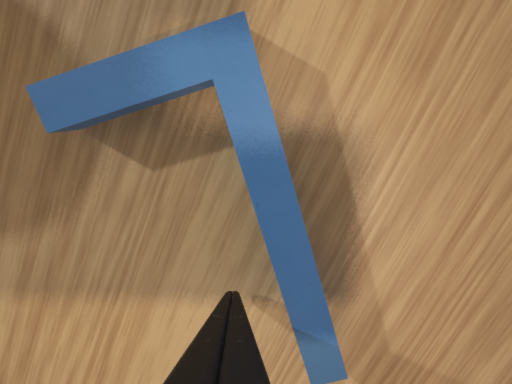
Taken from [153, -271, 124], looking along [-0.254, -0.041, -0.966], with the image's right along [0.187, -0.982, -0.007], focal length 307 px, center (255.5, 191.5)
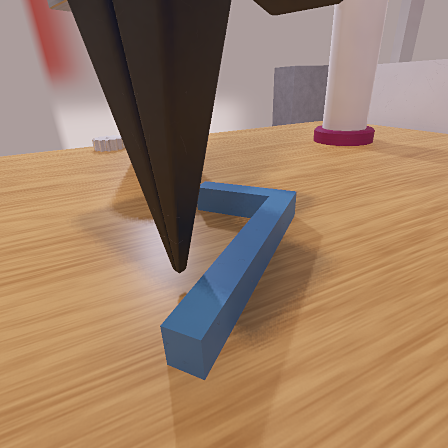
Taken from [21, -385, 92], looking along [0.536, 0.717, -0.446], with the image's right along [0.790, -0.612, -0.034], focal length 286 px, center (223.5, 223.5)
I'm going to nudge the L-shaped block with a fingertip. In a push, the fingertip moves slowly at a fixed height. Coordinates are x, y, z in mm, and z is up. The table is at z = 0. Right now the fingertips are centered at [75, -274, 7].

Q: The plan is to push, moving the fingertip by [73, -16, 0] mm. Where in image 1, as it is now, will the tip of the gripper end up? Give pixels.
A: [308, 133]

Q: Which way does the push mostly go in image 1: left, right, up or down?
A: up

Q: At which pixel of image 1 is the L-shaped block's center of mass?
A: [241, 184]

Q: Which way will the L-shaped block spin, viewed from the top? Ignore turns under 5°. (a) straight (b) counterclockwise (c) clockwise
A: b

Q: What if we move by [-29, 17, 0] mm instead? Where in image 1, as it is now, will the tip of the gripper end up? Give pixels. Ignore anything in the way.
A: [184, 343]

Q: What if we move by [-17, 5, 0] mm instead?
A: [215, 326]

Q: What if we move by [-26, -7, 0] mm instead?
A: [238, 346]

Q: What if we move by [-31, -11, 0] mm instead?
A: [244, 356]
